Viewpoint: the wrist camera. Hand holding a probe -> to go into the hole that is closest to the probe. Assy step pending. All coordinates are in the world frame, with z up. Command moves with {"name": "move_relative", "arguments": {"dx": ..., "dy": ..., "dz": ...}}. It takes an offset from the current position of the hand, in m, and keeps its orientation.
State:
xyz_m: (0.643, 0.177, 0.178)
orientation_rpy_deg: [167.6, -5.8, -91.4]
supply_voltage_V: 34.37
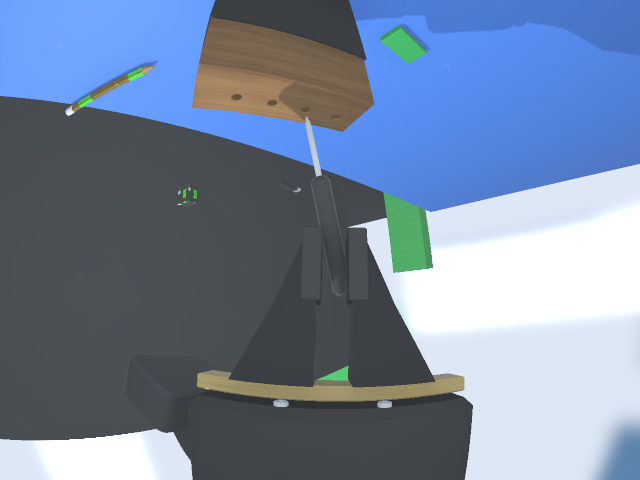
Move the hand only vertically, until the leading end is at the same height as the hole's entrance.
{"name": "move_relative", "arguments": {"dx": 0.000, "dy": 0.000, "dz": -0.002}}

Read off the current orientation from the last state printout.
[167.6, -5.8, -91.4]
